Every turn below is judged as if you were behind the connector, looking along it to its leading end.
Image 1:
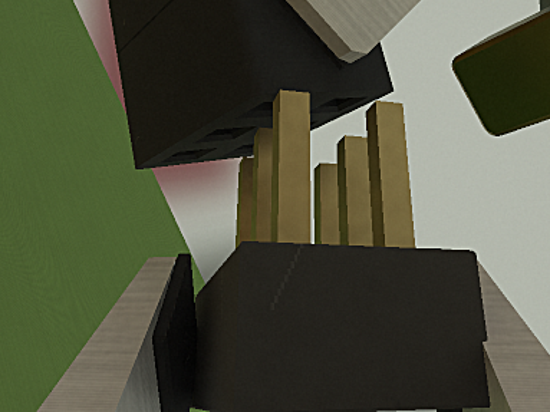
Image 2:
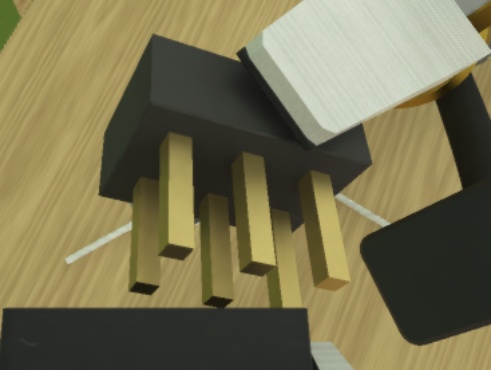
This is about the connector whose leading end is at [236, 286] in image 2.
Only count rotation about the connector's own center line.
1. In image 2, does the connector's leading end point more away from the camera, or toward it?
toward

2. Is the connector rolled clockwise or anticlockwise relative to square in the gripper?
clockwise
